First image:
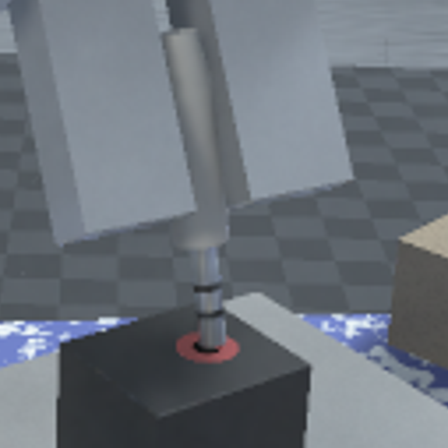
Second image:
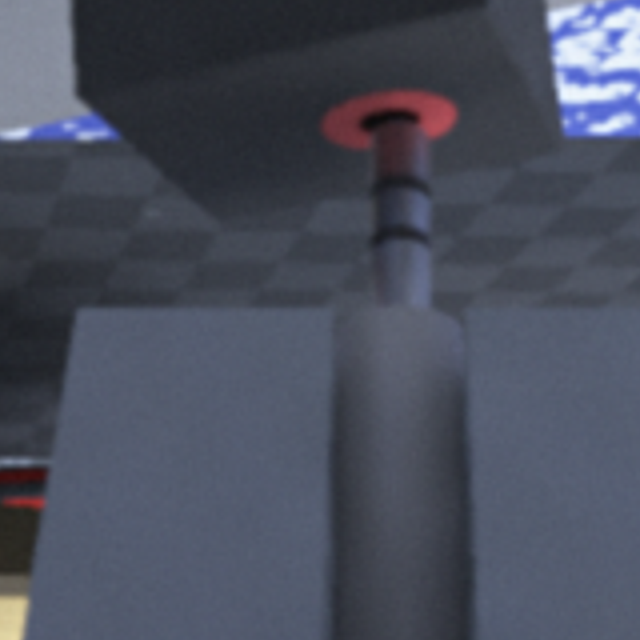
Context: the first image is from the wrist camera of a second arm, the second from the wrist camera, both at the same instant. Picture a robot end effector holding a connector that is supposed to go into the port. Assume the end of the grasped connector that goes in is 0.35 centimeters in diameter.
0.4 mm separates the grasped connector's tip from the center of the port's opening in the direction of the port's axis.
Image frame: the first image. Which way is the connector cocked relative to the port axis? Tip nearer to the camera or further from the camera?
Nearer
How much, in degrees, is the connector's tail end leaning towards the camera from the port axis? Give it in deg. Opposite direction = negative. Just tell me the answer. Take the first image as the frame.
-8
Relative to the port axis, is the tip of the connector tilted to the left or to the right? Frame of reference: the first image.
Right
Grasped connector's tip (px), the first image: x=213, y=346
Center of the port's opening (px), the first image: x=207, y=347
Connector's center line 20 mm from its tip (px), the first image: x=196, y=194
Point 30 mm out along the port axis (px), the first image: x=220, y=127
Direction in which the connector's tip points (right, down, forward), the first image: [0.10, 0.98, 0.19]
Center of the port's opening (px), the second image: x=389, y=120
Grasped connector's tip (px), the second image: x=400, y=131
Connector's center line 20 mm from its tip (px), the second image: x=400, y=431
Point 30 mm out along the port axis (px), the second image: x=443, y=620
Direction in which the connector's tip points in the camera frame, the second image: [0.00, -0.88, 0.48]
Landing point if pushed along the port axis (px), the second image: x=399, y=125
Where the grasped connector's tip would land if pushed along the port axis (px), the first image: x=213, y=349
